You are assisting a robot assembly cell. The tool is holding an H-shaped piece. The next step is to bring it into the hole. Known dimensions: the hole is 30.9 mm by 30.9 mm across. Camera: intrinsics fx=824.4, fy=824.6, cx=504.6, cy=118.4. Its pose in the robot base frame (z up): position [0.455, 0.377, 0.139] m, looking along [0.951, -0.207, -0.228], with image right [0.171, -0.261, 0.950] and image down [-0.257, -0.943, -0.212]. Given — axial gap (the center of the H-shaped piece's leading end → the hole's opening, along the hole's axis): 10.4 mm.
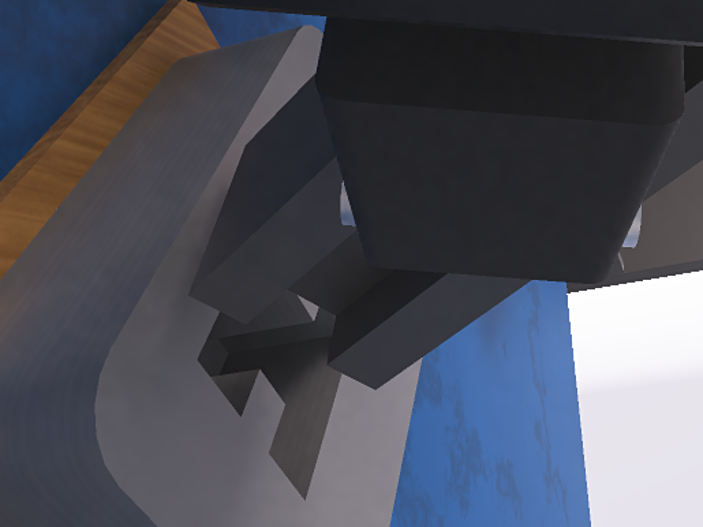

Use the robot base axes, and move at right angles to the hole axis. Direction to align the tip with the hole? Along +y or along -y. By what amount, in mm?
-y, 13.8 mm

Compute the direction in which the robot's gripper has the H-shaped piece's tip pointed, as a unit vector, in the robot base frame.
[0.15, -0.46, -0.88]

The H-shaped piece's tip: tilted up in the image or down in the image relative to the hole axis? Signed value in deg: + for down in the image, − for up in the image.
21

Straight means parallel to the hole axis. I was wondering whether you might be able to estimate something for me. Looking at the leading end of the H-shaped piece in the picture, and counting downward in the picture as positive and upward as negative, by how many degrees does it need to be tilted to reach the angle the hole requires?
-21°

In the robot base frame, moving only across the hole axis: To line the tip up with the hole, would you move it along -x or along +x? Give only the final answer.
+x

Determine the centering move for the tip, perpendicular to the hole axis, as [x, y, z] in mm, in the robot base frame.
[5.6, -13.8, 0.0]

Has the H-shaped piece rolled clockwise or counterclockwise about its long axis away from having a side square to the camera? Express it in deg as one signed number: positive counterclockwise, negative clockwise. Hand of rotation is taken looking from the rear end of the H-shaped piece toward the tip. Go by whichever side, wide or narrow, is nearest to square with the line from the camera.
26

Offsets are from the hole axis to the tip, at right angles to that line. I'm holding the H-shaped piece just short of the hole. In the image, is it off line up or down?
up

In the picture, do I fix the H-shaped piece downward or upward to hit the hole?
Fix it downward in the picture.

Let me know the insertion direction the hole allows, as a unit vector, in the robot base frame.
[0.00, 0.00, -1.00]

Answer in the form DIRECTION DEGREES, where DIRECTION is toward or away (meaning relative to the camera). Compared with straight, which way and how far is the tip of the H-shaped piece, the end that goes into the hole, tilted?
away 20

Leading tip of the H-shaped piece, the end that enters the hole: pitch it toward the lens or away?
Toward the lens

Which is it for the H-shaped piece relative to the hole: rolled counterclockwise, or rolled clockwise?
counterclockwise

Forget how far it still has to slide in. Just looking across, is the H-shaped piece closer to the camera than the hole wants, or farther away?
closer

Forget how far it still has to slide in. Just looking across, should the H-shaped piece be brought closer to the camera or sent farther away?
farther away
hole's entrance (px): (288, 343)
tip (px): (307, 262)
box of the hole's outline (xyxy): [202, 211, 351, 488]
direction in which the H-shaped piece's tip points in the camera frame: [-0.69, 0.58, 0.44]
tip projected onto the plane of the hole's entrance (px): (240, 275)
